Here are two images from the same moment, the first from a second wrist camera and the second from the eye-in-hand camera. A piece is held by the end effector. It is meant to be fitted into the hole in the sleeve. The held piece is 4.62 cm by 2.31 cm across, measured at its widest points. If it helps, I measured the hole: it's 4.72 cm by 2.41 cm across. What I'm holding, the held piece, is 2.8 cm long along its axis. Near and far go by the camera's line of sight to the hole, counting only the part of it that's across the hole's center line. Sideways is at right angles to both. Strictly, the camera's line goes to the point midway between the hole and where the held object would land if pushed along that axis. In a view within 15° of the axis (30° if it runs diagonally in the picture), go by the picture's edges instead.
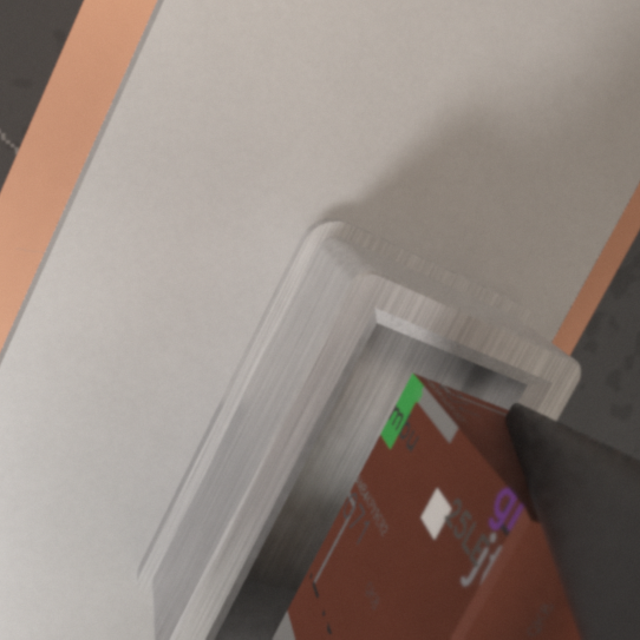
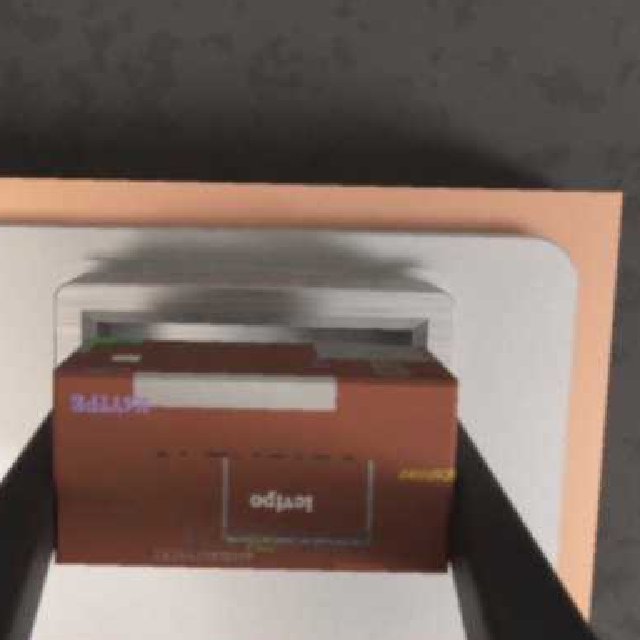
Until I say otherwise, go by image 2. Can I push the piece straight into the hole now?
Yes. It's lined up and straight, so guide it straight in.
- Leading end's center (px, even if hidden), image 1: [402, 570]
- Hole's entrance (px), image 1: [378, 518]
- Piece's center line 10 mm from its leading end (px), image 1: [431, 627]
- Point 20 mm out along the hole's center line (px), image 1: [431, 619]
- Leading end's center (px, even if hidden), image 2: [254, 423]
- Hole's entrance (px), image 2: [252, 407]
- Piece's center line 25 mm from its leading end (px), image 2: [253, 468]
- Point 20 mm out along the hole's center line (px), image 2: [251, 437]
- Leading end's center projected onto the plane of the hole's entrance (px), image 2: [255, 407]
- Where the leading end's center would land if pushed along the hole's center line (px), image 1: [377, 520]
